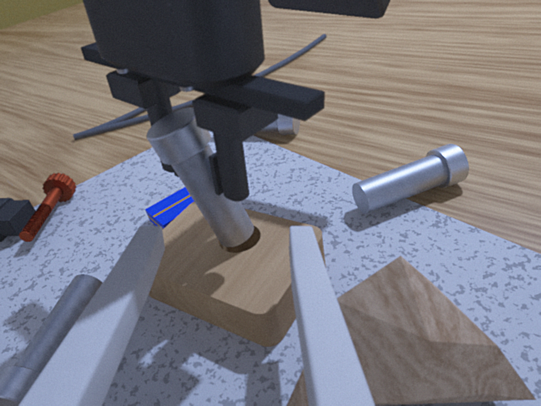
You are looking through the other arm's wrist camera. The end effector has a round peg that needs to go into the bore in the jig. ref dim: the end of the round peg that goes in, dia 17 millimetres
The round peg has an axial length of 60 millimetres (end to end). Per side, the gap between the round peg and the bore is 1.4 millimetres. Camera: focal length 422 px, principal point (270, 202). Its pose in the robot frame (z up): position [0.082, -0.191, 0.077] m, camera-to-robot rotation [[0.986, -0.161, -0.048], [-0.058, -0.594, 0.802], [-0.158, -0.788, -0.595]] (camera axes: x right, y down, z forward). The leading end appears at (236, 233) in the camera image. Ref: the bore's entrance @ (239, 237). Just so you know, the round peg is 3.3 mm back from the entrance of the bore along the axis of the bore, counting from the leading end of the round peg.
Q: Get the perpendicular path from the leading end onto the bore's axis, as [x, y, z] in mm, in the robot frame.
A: [0.7, 0.7, 0.0]
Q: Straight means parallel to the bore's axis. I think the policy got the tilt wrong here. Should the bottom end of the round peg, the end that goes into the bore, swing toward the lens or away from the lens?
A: away
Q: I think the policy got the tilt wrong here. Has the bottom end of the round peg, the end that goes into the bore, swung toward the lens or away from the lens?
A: toward
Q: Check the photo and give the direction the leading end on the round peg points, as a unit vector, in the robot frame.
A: [0.22, -0.02, -0.98]
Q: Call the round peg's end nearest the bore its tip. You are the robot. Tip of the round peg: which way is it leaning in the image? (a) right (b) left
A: a
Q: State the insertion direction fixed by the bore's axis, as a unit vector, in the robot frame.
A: [0.00, 0.00, -1.00]
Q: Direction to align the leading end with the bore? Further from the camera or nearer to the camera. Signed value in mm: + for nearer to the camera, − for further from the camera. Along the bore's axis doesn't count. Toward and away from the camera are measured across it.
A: -1
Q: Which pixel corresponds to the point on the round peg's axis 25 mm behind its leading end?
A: (212, 191)
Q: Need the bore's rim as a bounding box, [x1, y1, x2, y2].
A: [218, 223, 260, 252]
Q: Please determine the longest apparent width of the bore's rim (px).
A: 43
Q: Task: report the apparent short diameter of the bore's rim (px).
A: 28
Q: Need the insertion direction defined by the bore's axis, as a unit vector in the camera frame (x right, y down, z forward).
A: [0.16, 0.79, 0.59]
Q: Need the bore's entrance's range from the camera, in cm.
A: 19.6 cm
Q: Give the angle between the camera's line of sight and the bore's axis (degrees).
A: 50
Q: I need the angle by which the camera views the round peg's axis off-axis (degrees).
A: 55
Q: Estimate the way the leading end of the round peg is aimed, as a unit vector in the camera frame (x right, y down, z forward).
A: [0.37, 0.75, 0.55]
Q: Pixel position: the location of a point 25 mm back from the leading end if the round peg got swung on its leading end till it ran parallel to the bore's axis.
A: (224, 189)
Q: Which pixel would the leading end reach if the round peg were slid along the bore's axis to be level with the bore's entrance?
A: (238, 238)
